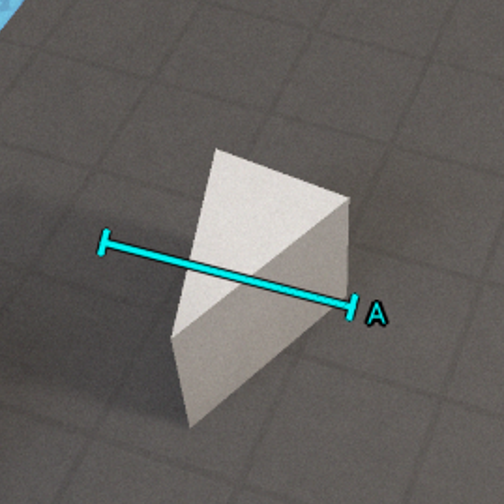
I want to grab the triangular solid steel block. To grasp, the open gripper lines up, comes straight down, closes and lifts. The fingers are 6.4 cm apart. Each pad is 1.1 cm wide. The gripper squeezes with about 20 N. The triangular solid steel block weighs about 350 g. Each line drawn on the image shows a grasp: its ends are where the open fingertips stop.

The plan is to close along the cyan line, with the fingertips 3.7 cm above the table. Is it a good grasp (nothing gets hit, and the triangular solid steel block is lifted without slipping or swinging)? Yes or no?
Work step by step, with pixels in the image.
Open fingertips: (103, 242) and (352, 307)
Way in: clear.
The fingers overlap it by 0.5 cm from their tips.
Width at the pads: 2.0 cm
Once gripped, the pads press on it about 20° from head-on.
Weight: about 350 g
Center of mass: (252, 275), 1.2 cm horizontally from the middle of where it's gripped
The pads can hold that.
Answer: Yes
